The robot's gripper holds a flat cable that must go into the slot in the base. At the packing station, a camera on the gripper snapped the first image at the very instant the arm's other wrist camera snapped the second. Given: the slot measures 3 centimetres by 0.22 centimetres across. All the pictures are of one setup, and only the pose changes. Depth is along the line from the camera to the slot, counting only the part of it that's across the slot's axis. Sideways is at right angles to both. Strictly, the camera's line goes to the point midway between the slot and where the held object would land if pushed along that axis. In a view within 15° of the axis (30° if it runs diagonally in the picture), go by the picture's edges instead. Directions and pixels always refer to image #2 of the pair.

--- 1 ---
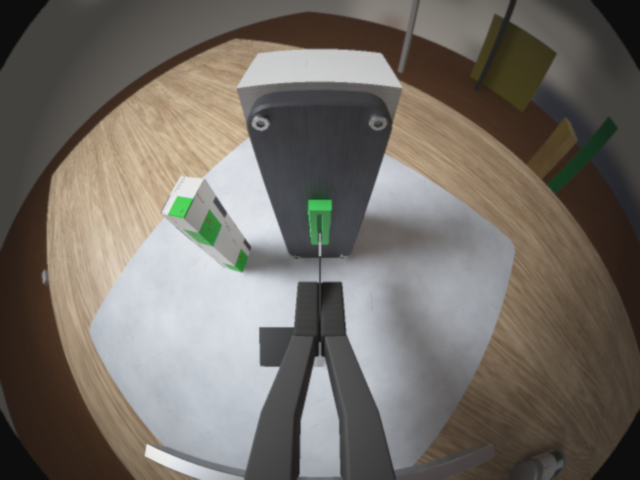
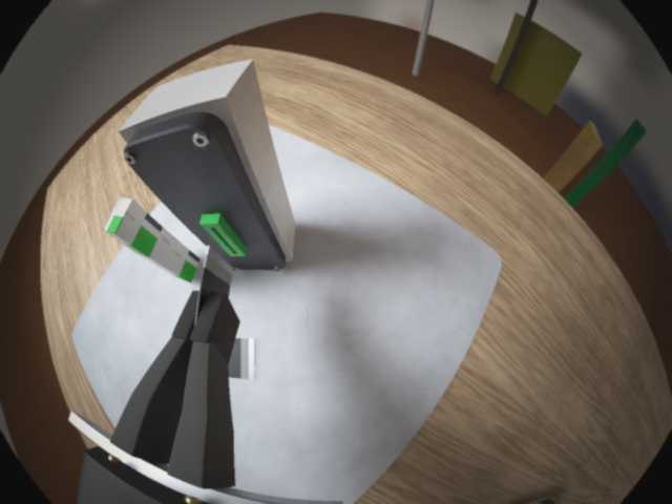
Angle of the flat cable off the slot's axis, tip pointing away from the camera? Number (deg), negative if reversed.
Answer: 0
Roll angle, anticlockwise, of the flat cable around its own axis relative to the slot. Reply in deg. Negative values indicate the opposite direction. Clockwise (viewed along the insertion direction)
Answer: 0
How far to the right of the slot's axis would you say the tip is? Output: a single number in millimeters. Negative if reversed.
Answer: 0
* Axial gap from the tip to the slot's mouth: 9 mm

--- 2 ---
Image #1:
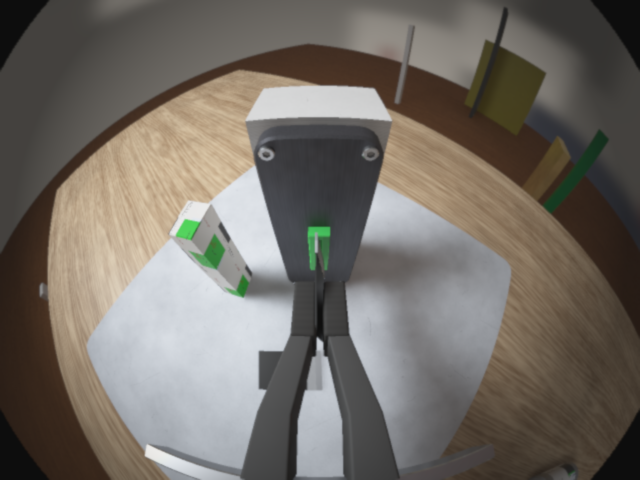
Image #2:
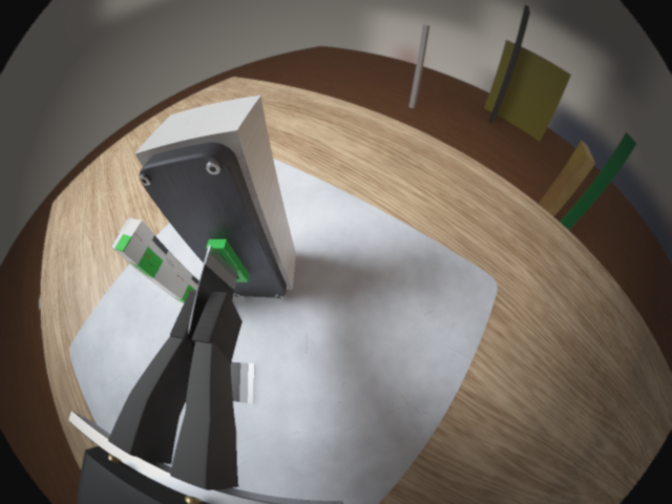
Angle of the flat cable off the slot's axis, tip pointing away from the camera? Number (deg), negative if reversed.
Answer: 0
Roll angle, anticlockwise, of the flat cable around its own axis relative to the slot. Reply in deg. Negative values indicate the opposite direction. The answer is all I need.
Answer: 7
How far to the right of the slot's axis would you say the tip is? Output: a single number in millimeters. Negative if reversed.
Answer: -3
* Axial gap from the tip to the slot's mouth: 0 mm

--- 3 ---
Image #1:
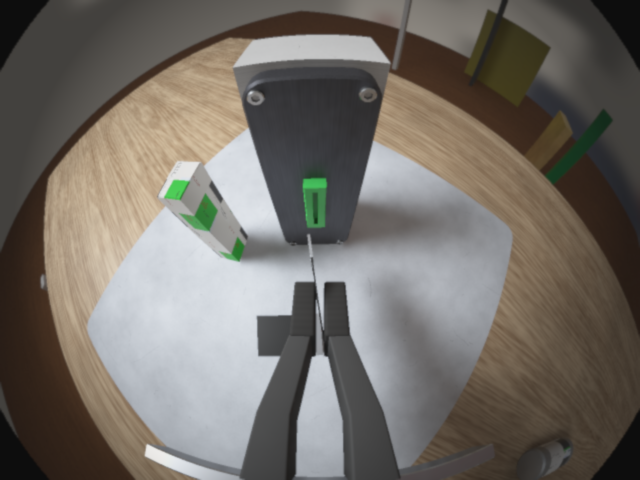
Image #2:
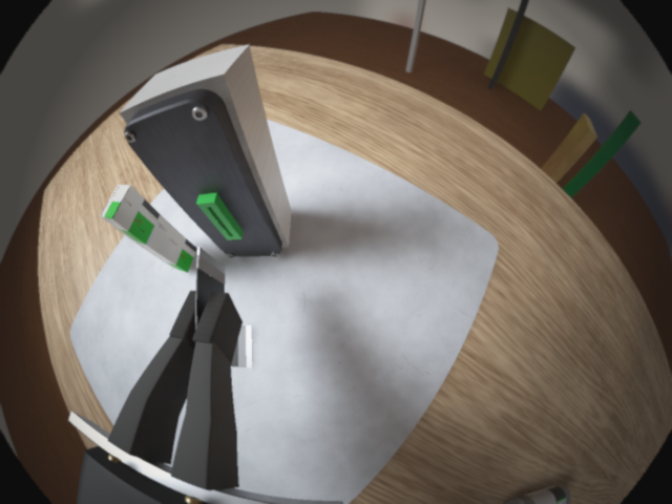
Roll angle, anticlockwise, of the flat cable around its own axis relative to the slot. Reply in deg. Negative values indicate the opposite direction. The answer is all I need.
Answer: 0
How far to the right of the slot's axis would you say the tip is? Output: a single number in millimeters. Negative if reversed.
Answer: -1
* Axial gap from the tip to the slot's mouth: 18 mm

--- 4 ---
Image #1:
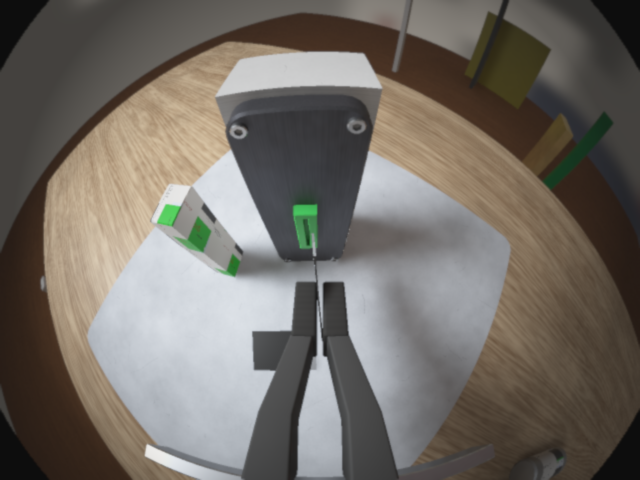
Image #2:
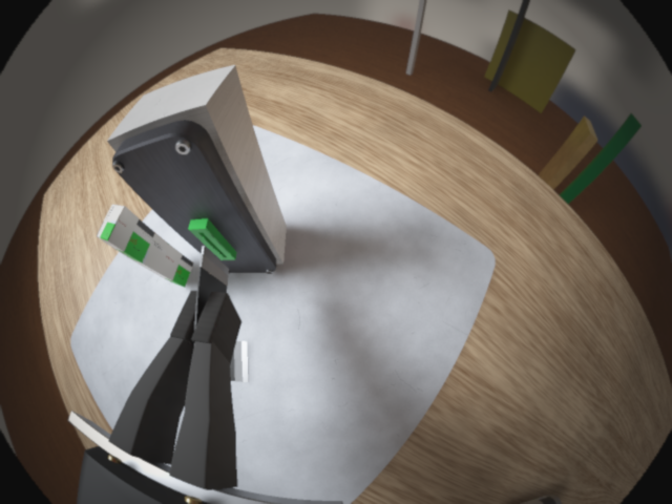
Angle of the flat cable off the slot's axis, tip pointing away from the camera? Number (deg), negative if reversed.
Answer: 3
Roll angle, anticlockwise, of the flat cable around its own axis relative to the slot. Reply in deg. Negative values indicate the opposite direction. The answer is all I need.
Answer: 0
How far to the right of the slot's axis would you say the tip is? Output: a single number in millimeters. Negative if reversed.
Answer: 3
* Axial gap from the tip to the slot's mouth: 7 mm

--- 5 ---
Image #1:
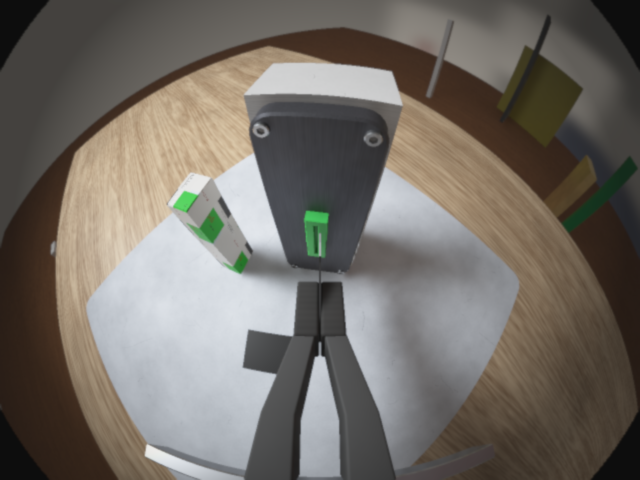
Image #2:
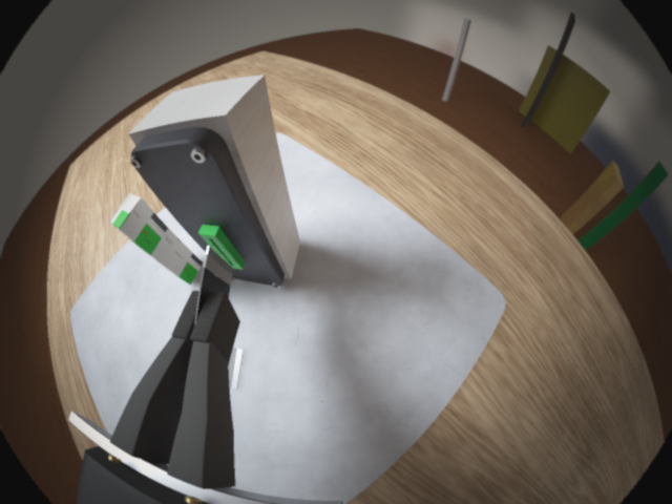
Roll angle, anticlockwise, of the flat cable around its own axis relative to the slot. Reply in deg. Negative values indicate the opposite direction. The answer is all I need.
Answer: 0
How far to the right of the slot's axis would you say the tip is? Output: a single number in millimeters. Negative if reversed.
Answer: 0
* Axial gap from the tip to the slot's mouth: 4 mm

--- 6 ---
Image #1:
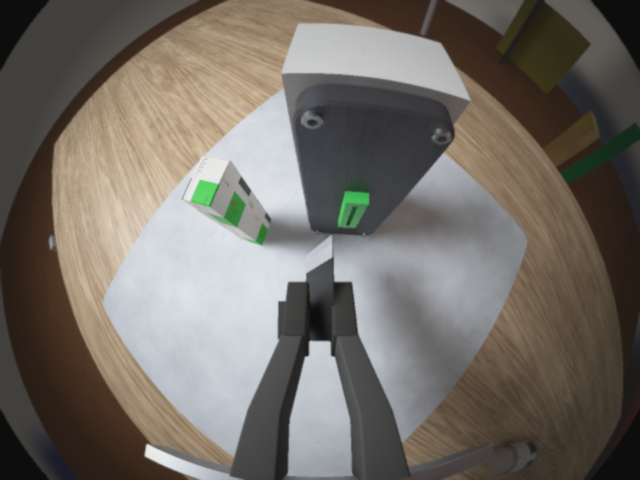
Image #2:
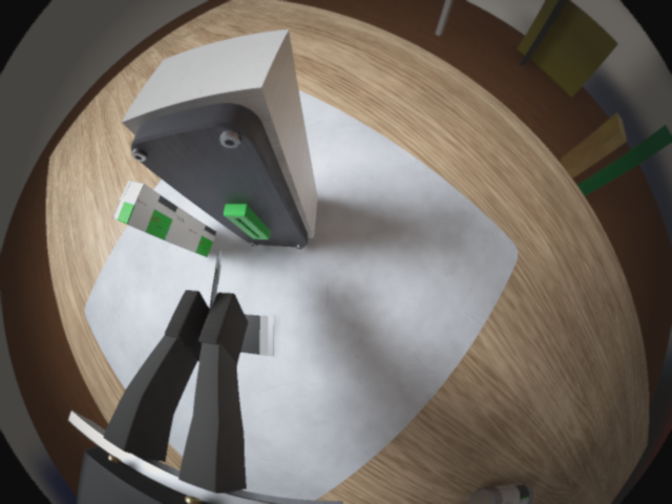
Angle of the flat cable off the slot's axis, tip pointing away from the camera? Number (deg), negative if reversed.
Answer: 12
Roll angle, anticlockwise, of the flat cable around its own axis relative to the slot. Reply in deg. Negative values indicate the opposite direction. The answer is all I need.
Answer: -26
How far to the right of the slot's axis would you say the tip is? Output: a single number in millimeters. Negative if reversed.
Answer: -12
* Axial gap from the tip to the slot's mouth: 15 mm
